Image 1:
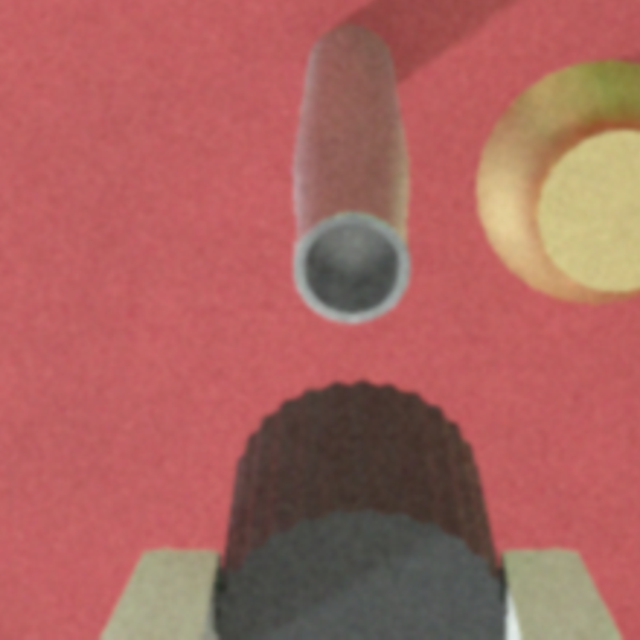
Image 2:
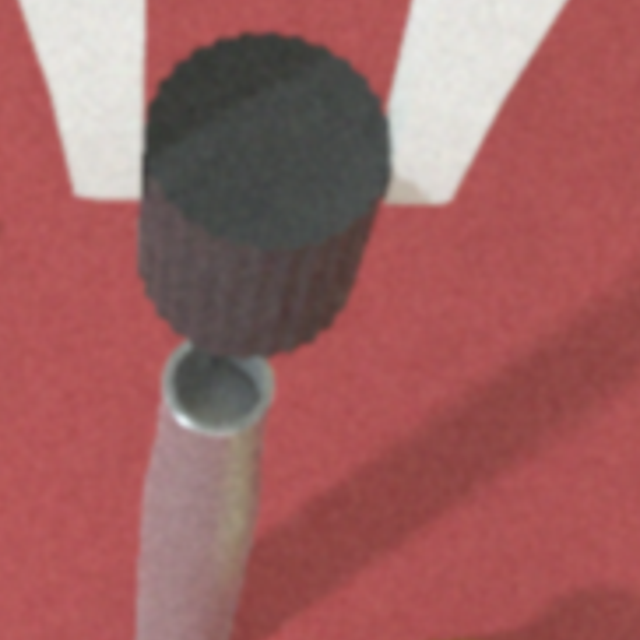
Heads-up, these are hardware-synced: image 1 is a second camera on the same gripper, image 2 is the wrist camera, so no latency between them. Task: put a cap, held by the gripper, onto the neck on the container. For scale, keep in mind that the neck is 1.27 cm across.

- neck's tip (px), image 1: (351, 269)
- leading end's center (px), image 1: (356, 489)
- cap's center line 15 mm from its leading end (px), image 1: (360, 581)
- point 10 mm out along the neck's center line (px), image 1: (352, 299)
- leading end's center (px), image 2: (247, 257)
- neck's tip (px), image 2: (218, 381)
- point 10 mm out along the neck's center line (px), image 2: (223, 346)
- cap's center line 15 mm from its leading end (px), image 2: (261, 180)
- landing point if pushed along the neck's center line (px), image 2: (221, 426)
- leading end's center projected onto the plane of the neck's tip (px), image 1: (354, 315)
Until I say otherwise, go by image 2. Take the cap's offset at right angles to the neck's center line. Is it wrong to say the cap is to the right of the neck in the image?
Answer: No
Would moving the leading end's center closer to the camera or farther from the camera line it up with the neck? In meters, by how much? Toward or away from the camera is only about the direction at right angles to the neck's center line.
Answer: 0.0053 m farther
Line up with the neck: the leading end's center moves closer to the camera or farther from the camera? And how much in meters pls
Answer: 0.0053 m farther
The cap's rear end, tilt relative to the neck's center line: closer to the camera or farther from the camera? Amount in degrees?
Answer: 1° closer
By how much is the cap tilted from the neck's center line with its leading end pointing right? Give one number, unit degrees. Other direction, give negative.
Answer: -1
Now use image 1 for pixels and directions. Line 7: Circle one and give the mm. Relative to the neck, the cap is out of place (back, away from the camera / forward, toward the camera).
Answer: Back, away from the camera, 5.4 mm
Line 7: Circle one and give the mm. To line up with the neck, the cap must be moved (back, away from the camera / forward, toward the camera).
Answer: Forward, toward the camera, 5.4 mm
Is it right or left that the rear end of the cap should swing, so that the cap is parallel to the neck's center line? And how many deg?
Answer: 1° left
